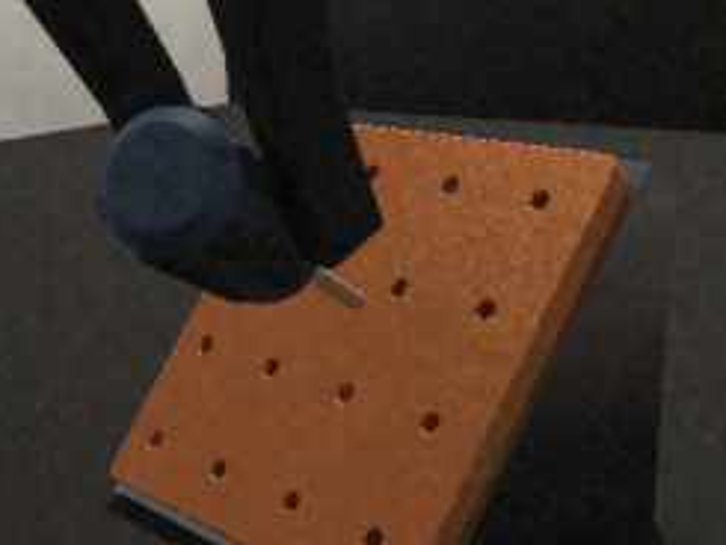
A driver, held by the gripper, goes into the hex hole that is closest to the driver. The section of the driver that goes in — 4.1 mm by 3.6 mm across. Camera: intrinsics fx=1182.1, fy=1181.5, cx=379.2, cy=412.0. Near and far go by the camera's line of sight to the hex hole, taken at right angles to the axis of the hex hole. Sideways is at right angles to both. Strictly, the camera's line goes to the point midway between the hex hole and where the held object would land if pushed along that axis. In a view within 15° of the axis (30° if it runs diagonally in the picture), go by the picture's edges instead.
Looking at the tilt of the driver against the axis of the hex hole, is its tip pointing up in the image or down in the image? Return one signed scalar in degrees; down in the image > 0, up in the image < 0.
-1.1
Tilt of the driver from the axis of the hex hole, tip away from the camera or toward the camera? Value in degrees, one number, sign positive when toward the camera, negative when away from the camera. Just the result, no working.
-30.6
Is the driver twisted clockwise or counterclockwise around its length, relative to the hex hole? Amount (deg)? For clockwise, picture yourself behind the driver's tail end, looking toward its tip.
Unclear from this view: somewhere between 23.0° clockwise and 33.0° counterclockwise. A closer look or another angle would help.
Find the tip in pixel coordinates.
(357,301)
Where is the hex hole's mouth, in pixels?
(397,288)
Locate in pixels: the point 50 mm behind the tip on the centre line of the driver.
(290,259)
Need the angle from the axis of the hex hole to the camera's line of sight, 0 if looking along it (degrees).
46.5°
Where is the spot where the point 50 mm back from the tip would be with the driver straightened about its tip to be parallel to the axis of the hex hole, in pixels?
(208,183)
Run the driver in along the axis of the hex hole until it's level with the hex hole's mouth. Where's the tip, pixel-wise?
(381,320)
